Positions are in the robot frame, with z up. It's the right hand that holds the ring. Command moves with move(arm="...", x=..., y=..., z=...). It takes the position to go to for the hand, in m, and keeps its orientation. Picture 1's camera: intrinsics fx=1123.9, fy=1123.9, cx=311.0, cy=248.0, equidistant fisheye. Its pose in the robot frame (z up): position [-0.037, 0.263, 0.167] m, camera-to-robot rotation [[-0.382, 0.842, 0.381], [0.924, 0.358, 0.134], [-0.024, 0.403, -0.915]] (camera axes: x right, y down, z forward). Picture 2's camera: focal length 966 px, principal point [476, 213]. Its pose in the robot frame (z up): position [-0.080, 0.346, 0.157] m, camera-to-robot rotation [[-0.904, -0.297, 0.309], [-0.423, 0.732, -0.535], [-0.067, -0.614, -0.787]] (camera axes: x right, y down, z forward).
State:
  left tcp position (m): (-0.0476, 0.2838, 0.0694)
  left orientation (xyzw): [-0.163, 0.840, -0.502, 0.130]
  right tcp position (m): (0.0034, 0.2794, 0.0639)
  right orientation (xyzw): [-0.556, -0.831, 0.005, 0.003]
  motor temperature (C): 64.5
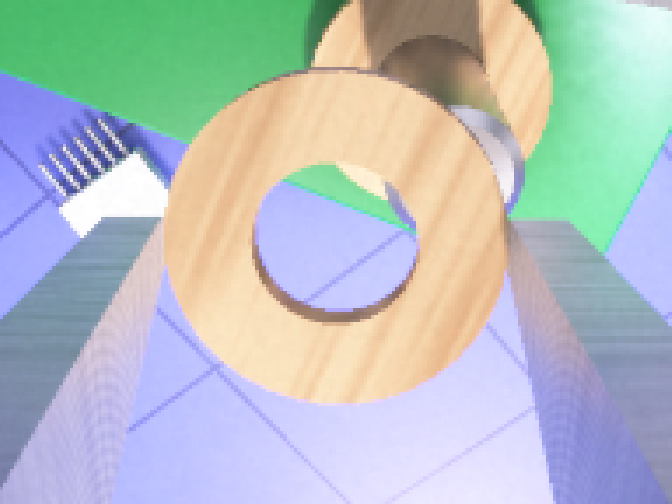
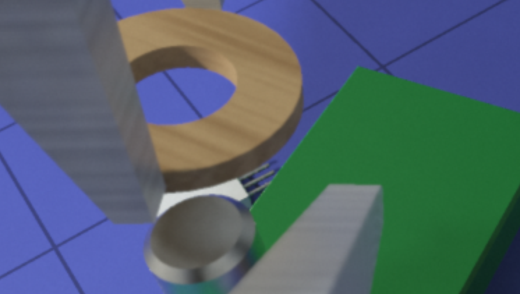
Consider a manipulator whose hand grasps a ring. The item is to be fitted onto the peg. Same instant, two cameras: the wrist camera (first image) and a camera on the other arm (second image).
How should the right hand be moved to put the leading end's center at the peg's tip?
move(arm="right", x=-0.0030, y=0.2909, z=0.0520)
